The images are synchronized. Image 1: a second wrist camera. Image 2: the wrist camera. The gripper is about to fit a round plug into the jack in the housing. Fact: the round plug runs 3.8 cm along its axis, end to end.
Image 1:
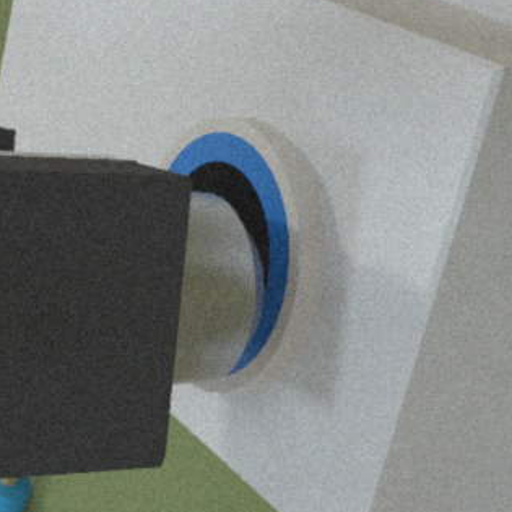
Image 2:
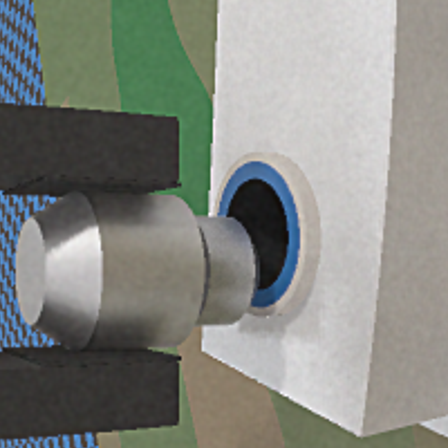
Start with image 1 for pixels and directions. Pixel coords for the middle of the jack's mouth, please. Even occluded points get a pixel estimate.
[212, 254]
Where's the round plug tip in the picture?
[226, 287]
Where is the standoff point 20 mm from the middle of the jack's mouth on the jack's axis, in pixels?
[41, 251]
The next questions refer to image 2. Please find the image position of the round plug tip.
[239, 271]
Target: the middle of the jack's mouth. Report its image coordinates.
[255, 234]
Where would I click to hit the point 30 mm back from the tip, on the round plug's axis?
[76, 271]
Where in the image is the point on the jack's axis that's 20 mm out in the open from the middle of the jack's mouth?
[152, 239]
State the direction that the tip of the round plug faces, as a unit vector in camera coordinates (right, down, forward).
[0.90, 0.00, 0.44]
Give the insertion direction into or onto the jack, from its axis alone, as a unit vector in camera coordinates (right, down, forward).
[0.89, -0.06, 0.46]
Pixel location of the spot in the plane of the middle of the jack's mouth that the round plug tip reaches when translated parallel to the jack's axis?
[250, 270]
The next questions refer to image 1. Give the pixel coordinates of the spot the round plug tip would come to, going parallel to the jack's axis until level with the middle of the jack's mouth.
[245, 287]
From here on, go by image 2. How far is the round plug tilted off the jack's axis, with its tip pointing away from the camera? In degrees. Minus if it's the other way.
-1.3
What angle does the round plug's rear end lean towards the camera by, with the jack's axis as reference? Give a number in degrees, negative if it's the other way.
-1.3
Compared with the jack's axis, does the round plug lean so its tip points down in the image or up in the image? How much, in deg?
down, 3.3 degrees
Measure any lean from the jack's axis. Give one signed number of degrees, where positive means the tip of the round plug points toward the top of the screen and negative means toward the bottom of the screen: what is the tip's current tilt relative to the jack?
-3.3
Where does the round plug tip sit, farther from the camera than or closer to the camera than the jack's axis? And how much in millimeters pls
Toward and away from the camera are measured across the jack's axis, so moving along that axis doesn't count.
farther, 2.3 mm
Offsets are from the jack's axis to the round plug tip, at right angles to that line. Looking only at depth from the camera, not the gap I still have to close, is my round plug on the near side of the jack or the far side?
It's on the far side.
